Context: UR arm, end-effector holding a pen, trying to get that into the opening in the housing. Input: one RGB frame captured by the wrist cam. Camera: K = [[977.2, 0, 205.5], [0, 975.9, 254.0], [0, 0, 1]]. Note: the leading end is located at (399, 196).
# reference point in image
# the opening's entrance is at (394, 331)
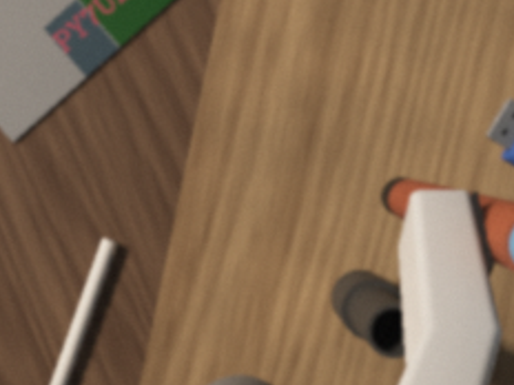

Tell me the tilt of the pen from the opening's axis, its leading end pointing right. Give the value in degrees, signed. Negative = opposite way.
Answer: 1.9
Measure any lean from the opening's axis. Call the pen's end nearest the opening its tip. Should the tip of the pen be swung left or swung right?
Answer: It should be swung left.
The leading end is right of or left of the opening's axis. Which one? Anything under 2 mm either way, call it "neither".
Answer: neither
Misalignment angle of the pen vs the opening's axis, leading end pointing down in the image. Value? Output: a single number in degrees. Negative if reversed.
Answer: -0.4
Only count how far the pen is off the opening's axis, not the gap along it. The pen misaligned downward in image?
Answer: No
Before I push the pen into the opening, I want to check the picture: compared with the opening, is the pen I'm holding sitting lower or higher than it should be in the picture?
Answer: higher
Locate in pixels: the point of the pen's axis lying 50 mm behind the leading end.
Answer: (437, 209)
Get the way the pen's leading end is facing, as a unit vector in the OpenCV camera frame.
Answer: [0.03, -0.11, 0.99]
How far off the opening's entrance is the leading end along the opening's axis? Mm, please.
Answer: 1.6 mm
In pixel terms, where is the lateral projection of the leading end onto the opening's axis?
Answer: (395, 332)
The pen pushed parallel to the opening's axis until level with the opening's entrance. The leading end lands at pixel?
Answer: (398, 196)
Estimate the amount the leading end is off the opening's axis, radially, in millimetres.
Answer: 36.7 mm
